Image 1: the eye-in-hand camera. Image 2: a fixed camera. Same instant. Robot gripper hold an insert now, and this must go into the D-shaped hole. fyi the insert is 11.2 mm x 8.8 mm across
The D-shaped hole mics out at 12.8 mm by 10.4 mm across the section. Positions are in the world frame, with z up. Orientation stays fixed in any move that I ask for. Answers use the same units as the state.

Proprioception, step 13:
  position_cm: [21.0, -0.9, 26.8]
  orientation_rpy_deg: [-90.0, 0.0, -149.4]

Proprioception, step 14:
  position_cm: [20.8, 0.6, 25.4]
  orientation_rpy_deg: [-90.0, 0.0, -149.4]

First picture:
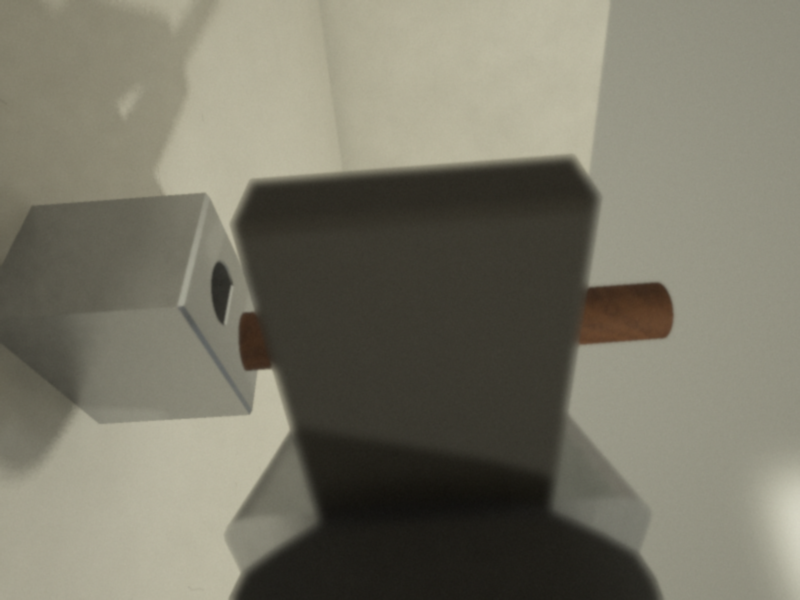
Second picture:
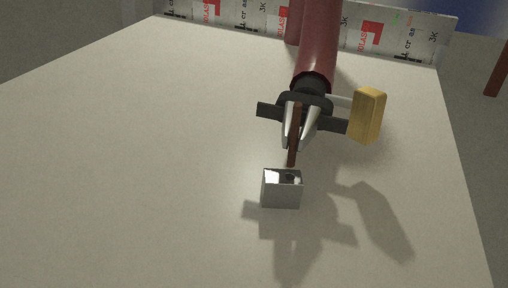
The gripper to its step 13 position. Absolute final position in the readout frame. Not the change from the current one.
[21.0, -0.9, 26.8]
